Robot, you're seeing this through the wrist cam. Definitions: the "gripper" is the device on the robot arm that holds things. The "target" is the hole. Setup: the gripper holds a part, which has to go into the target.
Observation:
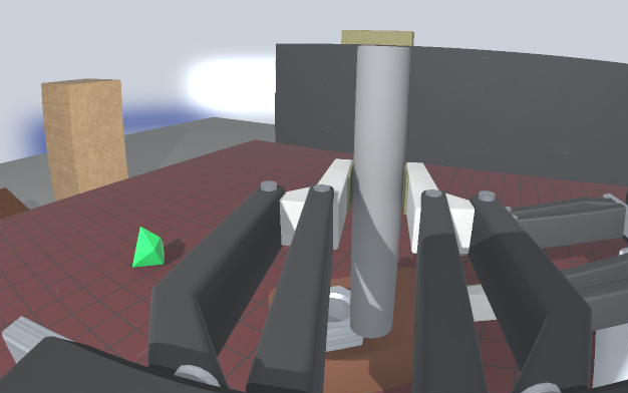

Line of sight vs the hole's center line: 52°
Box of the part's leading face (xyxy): [349, 312, 392, 338]
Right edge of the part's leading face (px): (392, 324)
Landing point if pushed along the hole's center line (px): (371, 324)
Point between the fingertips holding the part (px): (378, 178)
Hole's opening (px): (330, 306)
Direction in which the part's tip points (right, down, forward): [-0.04, 0.98, 0.17]
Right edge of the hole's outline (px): (351, 307)
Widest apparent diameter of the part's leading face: 42 px
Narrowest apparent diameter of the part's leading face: 26 px
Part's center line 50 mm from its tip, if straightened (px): (376, 226)
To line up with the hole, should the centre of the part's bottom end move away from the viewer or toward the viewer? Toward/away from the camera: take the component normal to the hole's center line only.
Away
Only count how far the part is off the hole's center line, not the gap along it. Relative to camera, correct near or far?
Far
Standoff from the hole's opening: 0.2 mm
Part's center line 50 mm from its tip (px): (376, 226)
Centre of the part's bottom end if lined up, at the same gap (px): (330, 306)
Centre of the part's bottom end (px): (371, 324)
